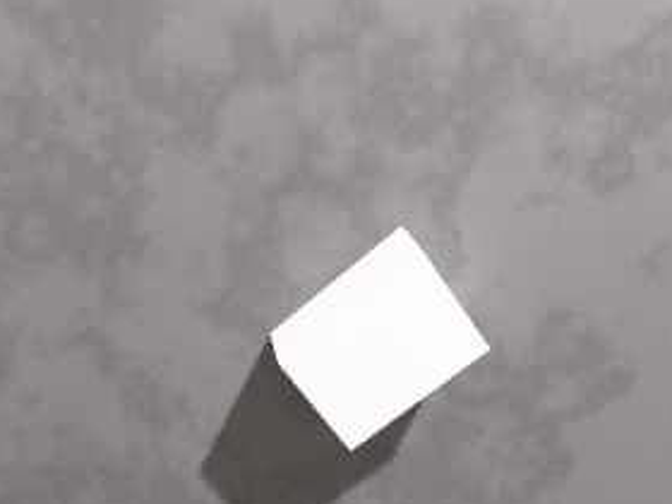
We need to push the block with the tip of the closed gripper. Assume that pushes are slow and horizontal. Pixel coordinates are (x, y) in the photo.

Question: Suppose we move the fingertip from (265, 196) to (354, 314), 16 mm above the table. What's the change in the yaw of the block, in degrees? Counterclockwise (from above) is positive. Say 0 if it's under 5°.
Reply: 0
